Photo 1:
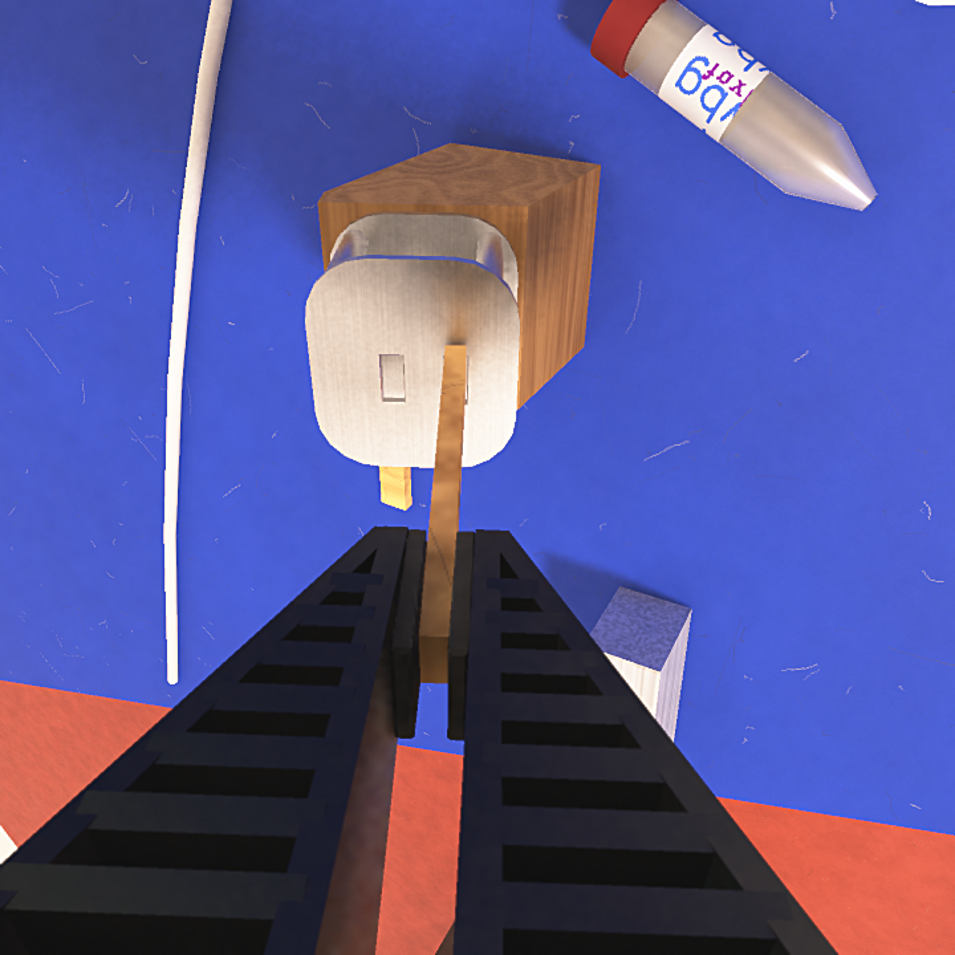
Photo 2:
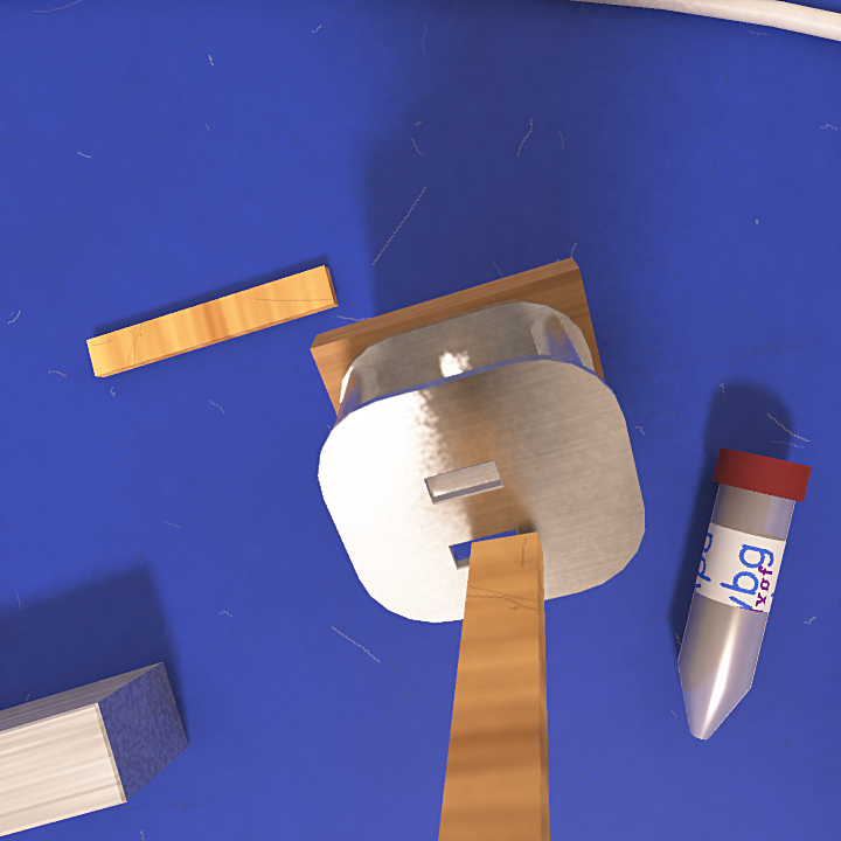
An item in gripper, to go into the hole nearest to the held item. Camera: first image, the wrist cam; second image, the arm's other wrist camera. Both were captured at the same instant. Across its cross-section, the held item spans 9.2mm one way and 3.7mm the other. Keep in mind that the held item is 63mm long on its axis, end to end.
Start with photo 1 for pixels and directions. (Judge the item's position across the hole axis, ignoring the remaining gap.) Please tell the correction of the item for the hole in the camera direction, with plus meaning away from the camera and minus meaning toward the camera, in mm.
+2.9 mm
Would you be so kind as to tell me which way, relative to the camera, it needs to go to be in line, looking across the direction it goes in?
Away from the camera
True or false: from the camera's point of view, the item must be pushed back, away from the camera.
True
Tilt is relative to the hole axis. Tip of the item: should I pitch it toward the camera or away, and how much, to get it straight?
Away, 6°
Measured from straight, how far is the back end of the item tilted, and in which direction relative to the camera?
6°, away from the camera
